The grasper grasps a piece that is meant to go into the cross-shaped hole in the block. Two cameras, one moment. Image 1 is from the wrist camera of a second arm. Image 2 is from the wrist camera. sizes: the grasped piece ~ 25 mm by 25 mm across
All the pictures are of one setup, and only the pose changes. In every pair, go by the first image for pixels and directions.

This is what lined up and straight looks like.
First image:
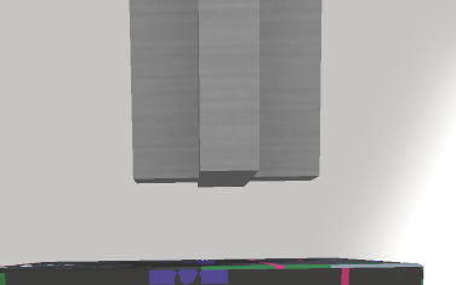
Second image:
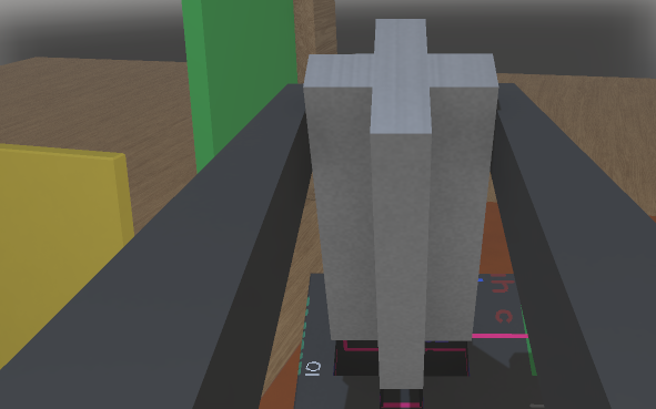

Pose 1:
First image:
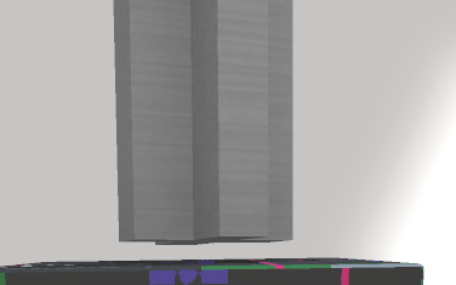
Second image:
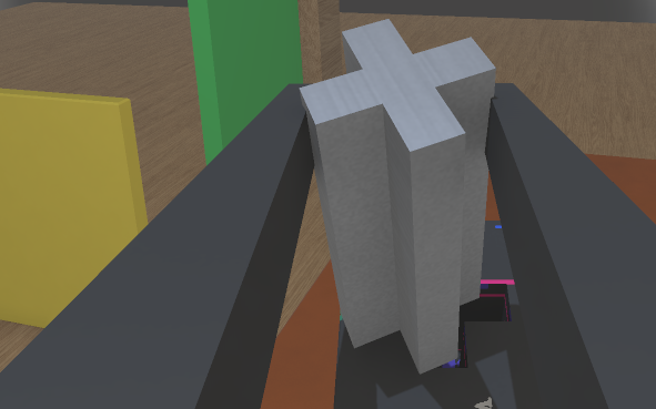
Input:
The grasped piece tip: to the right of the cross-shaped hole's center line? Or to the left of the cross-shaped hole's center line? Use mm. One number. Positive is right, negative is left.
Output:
-3
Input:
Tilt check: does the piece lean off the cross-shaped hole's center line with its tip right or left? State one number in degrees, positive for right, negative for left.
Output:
0
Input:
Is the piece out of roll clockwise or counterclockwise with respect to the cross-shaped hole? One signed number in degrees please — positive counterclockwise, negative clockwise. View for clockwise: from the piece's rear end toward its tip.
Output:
22
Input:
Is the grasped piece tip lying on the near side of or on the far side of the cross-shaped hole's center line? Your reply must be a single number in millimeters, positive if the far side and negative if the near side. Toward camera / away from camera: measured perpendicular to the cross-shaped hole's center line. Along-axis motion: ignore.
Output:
6
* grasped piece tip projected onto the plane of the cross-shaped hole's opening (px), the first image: [206, 260]
